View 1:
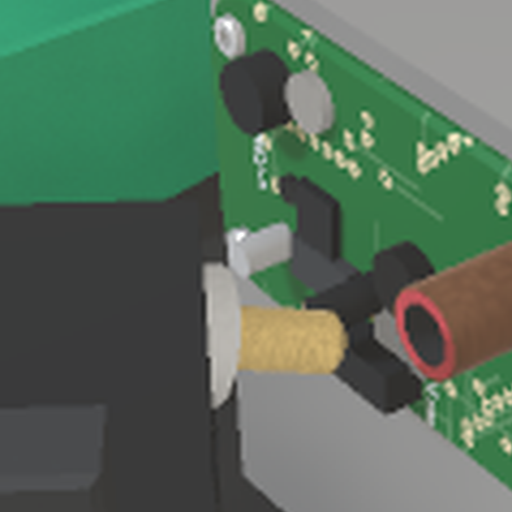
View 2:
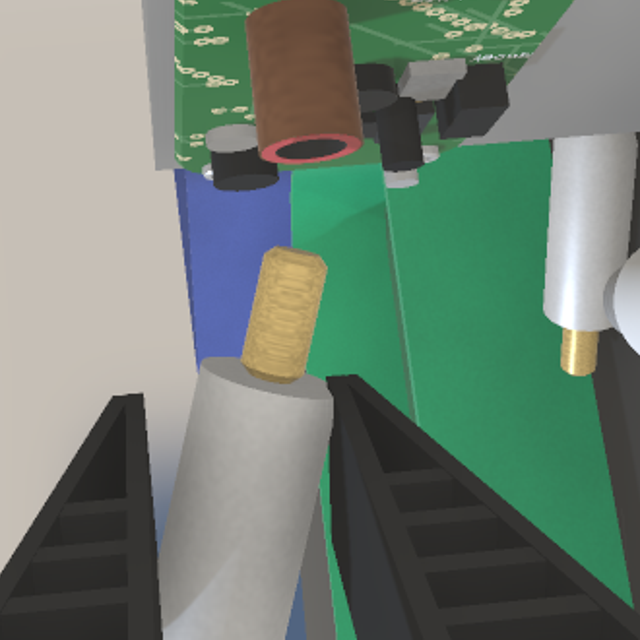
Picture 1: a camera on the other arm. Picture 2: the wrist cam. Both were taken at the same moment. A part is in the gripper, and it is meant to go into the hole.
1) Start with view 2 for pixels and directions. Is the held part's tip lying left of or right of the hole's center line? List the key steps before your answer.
Tip at (297, 251), hole at (311, 149)
Gap along the axis ≈ 8.4 mm
Pushed straight in, it lands at (287, 155)
Its miss has a component of 24.7 px left
Scale that way ≈ 11.71 px/mm
Offset = 24.7 / 11.71 = 2.1 mm
Final answer: left
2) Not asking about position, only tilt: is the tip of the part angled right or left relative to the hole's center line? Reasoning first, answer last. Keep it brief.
Tip at (297, 251)
30 mm back along its center line: (222, 591)
If it were straight, that would be at (339, 626)
The difference has a component of 118.1 px left
At about 12.18 px/mm, that's 118.1 / 12.18 = 9.7 mm
Its rear end leans asin(9.7 / 30) = 19° that way, so its tip points right
Final answer: right
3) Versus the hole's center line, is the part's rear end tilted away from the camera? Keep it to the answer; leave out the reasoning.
yes
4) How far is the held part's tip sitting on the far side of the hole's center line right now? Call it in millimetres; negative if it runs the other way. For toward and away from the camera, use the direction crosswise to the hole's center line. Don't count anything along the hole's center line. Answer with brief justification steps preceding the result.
View 2: tip at (297, 251), hole at (311, 149)
View 1: tip at (337, 343), hole at (424, 334)
Let g be the gap along the axis, d the offset away from view 2's camera, and s the offset to the right in view 2
s ≈ -2.1 mm
In view 2 it looks 8.4 mm out along the axis: 0.96 g + 0.27 d = 8.4
In view 1 it looks -2.4 mm across the axis (down is positive): -0.57 d + 0.82 s = -2.4
Solving: g = 8.4 mm, d = 1.2 mm
Final answer: 1.2
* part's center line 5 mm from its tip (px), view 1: (283, 340)
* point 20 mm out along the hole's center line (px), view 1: (236, 419)
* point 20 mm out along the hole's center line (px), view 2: (338, 385)
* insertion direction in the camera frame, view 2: [-0.09, -0.96, 0.26]
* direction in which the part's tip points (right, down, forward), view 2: [0.21, -0.98, -0.06]
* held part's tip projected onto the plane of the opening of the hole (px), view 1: (414, 309)
